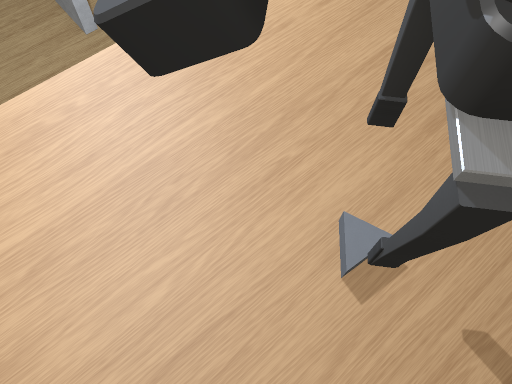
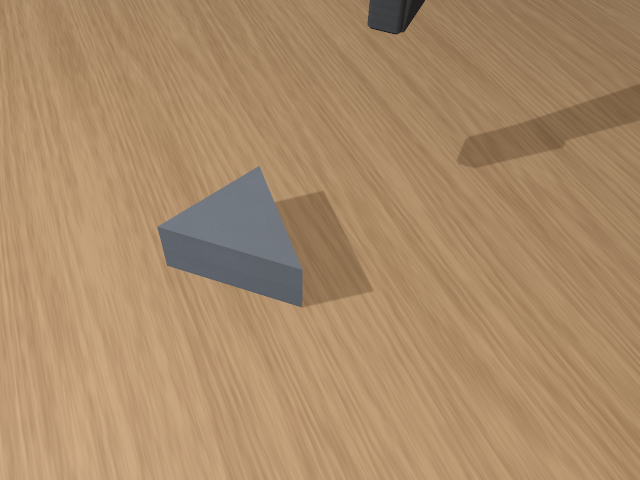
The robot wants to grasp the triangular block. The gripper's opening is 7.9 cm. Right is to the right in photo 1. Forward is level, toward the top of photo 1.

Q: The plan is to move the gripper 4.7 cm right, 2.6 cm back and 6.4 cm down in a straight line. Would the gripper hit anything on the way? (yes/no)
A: no
